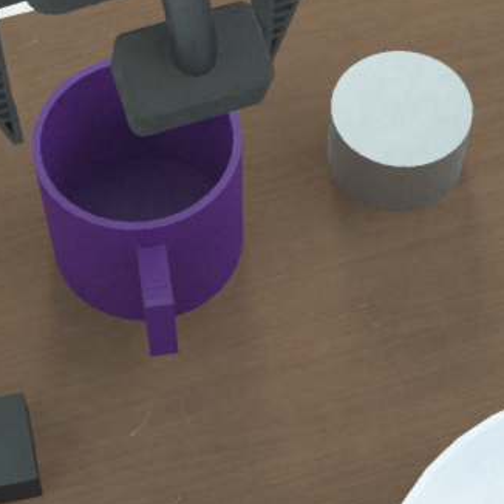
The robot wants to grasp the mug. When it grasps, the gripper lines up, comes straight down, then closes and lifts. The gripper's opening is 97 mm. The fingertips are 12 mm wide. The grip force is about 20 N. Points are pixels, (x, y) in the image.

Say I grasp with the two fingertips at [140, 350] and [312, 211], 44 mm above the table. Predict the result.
It's held firmly, and lifts cleanly.
